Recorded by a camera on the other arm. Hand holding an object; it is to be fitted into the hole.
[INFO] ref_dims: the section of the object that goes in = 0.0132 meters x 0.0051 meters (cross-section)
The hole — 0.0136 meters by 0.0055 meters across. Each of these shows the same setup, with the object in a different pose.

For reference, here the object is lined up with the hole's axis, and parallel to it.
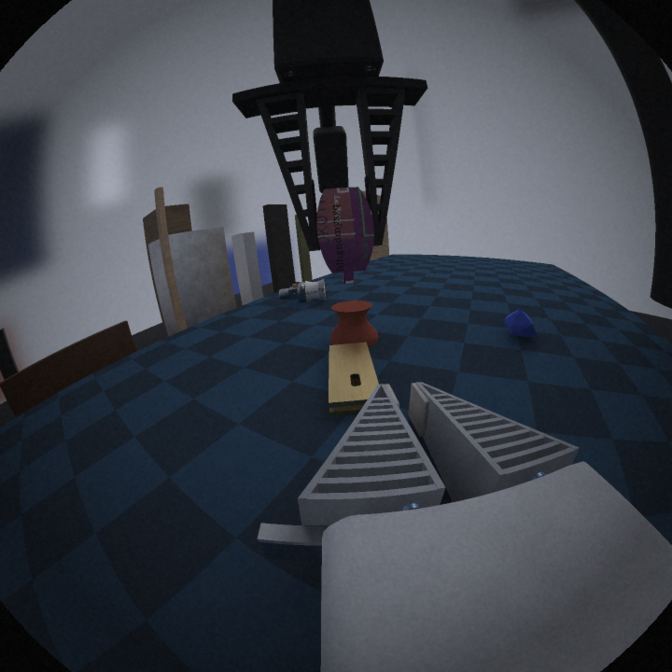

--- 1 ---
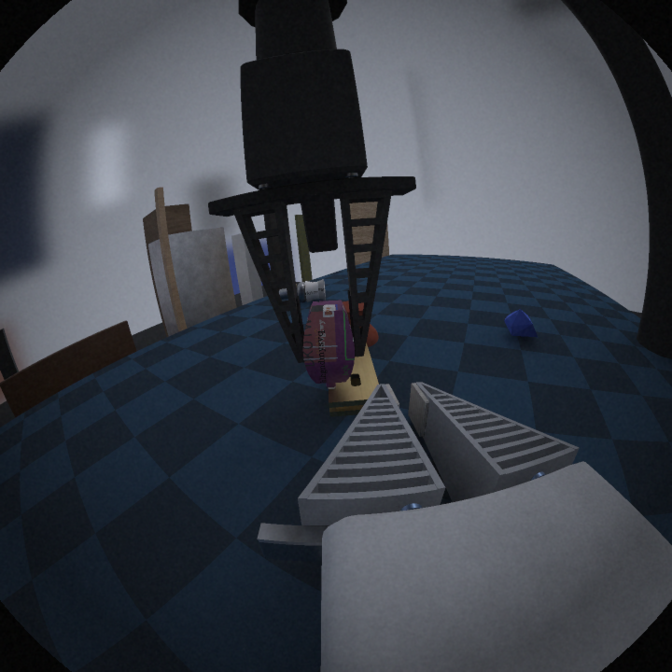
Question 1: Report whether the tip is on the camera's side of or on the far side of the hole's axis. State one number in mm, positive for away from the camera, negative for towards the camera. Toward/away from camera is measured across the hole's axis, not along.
-3.0
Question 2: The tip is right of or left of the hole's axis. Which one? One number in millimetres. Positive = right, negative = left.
-13.8
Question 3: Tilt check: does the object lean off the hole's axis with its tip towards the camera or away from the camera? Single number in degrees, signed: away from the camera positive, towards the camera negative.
0.2
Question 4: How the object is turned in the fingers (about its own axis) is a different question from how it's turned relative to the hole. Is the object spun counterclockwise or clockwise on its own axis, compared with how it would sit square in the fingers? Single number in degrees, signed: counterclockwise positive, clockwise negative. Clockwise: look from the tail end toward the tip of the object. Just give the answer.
0.0
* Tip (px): (331, 383)
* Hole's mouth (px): (355, 379)
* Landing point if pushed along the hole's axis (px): (331, 384)

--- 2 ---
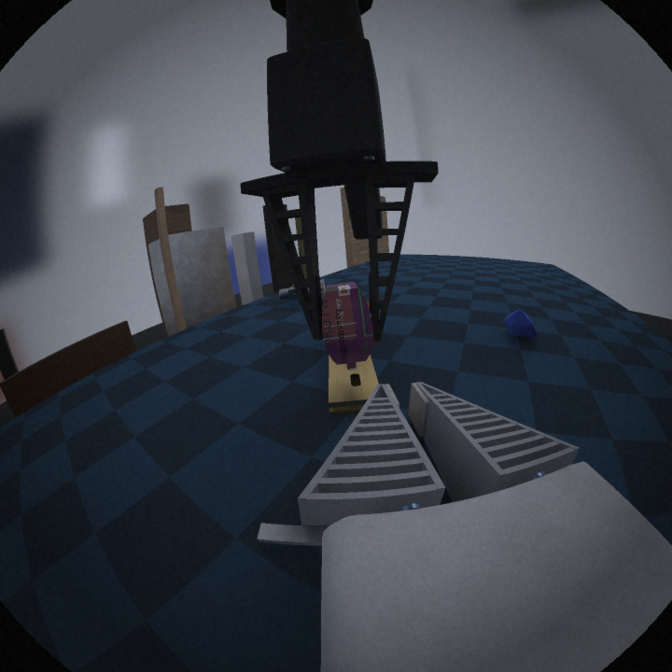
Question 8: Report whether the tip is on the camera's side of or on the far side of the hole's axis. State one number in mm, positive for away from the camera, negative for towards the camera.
1.7
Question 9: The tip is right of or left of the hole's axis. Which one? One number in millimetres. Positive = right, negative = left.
-1.8
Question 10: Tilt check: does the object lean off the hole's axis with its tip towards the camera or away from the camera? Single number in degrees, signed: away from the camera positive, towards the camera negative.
-1.0
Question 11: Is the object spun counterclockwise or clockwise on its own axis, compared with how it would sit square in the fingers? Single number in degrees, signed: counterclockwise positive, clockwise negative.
14.6
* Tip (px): (351, 364)
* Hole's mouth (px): (355, 379)
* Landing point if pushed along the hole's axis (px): (352, 378)

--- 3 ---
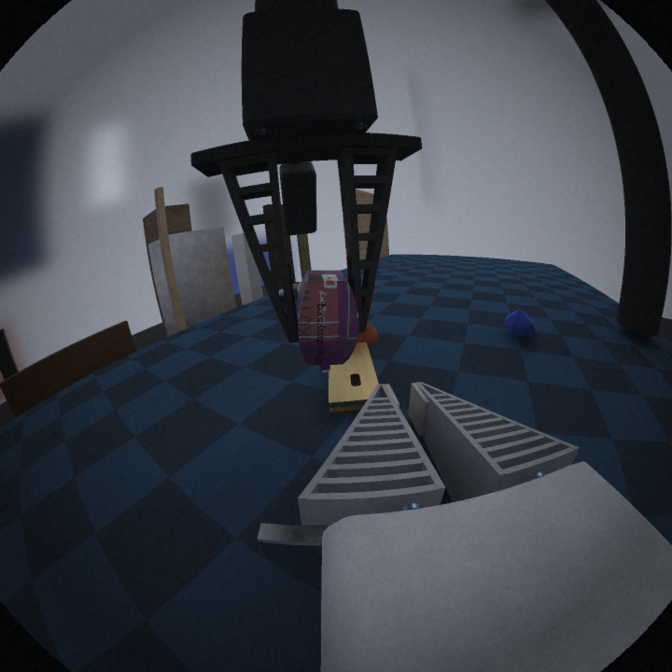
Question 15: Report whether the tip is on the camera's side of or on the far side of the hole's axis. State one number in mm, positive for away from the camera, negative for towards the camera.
-14.5
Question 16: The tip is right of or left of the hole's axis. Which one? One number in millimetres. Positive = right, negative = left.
-15.7
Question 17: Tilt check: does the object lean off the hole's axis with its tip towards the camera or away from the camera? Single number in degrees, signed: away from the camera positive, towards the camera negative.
4.9
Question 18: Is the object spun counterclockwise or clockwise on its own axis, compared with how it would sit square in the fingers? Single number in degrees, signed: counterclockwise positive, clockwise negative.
-2.5
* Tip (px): (324, 365)
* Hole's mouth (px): (355, 379)
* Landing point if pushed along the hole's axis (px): (328, 396)

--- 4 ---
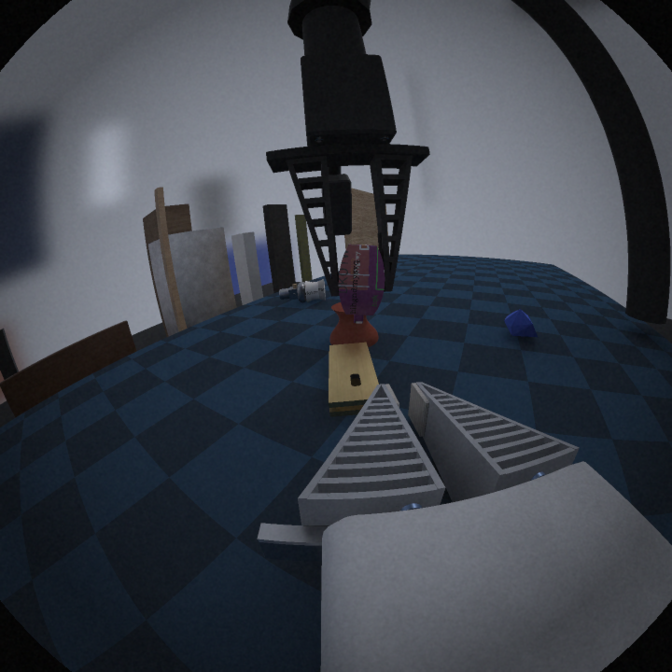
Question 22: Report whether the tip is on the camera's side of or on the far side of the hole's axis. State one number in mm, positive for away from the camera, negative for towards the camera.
20.7
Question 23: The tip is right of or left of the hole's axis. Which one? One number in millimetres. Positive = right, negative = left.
3.9
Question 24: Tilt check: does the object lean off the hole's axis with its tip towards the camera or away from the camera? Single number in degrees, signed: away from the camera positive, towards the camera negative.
-1.6
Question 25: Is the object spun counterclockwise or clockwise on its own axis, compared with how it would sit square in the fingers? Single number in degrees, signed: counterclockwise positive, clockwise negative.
-7.0
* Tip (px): (358, 320)
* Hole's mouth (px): (355, 379)
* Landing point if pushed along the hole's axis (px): (360, 362)
